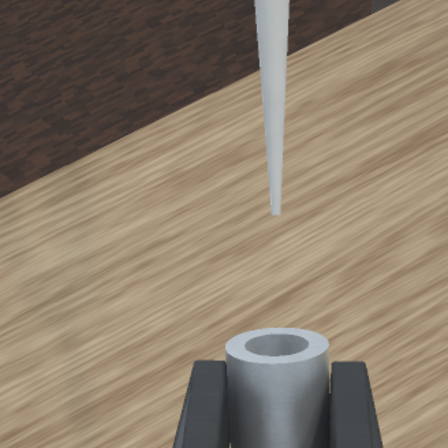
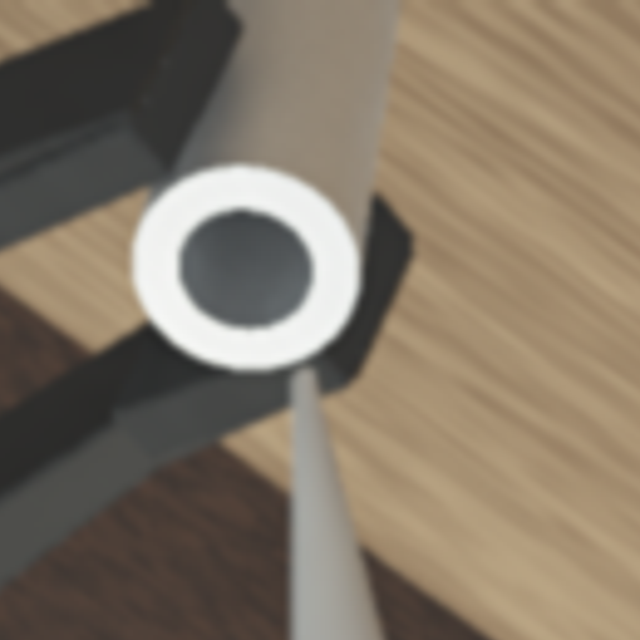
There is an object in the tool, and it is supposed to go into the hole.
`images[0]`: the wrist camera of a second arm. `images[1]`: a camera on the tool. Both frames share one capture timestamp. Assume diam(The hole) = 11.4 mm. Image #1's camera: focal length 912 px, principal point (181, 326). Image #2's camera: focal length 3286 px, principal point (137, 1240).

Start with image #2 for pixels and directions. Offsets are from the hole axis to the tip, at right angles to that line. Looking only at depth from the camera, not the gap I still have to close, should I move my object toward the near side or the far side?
Toward the far side.

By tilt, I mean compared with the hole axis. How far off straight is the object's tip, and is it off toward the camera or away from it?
7.4°, away from the camera

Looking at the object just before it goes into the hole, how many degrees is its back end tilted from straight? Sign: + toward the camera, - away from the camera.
+7.4°

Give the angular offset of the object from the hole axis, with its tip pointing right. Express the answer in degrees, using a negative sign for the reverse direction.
-7.9

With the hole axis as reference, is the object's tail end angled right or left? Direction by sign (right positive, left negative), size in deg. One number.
7.9
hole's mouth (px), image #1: (276, 344)
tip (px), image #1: (276, 215)
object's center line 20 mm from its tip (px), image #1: (273, 99)
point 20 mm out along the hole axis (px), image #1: (272, 234)
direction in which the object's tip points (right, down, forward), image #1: [0.03, 0.99, 0.15]
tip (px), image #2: (304, 377)
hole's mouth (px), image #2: (245, 270)
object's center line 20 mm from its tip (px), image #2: (321, 512)
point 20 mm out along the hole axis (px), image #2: (217, 413)
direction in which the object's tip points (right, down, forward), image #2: [-0.02, -0.68, 0.74]
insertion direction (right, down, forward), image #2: [0.13, -0.75, 0.65]
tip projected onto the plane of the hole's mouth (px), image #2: (330, 223)
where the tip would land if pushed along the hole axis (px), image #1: (280, 329)

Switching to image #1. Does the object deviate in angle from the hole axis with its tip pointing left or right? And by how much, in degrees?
left, 1.0°

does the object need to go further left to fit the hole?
yes

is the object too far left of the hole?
no
